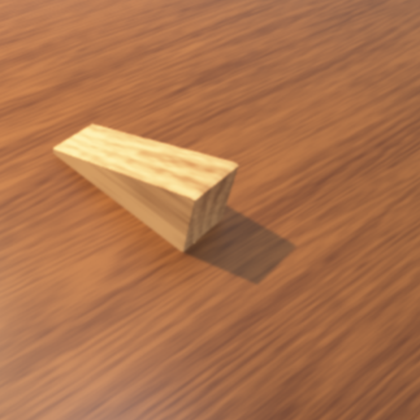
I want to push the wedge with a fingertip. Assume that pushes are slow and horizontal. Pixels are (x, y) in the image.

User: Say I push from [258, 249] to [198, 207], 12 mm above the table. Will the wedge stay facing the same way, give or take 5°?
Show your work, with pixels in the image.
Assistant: In the image, it goes mostly left.
The center of mass is at [152, 180]. Projected to the push's height, it's at [153, 176].
The push's line passes through the center of mass.
Pushing left, through the center of mass, slides it with almost no turn.
Answer: Yes
